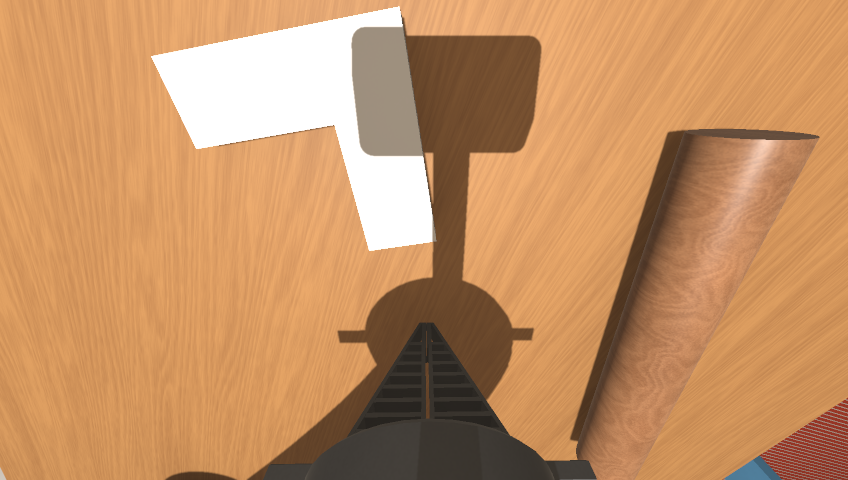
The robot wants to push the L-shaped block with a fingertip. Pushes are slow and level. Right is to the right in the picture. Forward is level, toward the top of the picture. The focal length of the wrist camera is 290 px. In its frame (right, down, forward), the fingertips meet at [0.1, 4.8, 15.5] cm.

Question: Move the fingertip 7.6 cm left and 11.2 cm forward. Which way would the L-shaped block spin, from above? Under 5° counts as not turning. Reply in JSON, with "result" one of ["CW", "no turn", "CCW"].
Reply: {"result": "CW"}
